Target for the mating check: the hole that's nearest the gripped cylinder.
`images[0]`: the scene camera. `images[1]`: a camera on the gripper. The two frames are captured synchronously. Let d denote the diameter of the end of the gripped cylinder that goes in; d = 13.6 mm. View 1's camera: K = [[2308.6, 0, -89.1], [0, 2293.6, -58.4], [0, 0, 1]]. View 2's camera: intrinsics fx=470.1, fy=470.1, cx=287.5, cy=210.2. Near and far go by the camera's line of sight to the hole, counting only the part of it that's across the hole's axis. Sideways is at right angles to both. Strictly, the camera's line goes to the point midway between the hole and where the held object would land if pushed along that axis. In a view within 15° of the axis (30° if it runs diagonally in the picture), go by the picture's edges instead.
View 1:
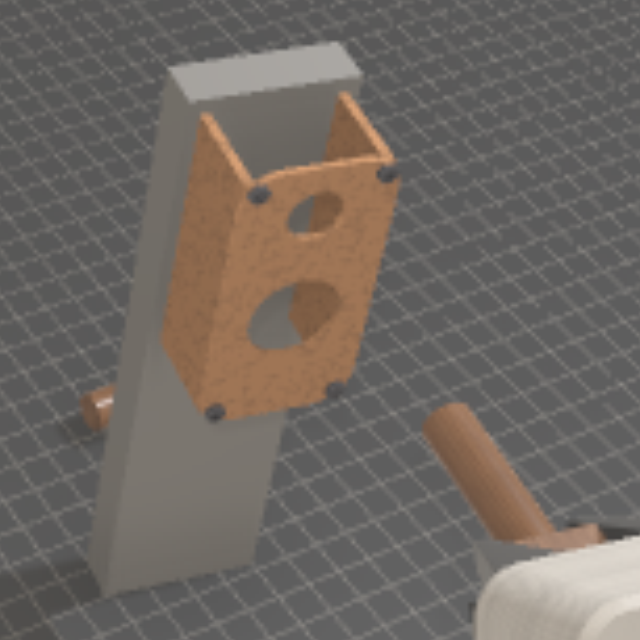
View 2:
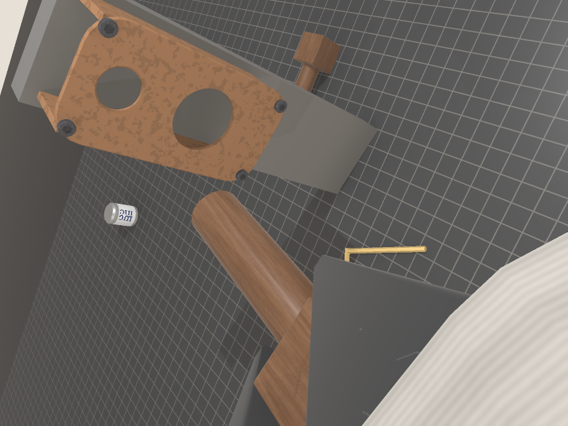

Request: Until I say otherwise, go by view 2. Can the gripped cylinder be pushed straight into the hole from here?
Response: Yes. It's lined up and straight, so slide it straight in.
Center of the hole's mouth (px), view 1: (316, 217)
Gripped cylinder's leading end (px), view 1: (446, 422)
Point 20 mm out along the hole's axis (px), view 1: (348, 265)
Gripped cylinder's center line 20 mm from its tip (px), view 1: (486, 480)
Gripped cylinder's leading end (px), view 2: (215, 212)
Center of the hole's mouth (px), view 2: (120, 90)
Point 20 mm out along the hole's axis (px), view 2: (139, 113)
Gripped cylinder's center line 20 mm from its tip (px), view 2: (252, 258)
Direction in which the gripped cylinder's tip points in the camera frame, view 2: [-0.54, -0.55, 0.64]
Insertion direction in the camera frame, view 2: [-0.55, -0.56, 0.62]
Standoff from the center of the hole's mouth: 78.1 mm
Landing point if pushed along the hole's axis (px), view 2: (118, 93)
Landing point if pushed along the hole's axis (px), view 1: (311, 217)

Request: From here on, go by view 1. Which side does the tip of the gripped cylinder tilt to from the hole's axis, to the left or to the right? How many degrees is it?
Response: 1.3° left
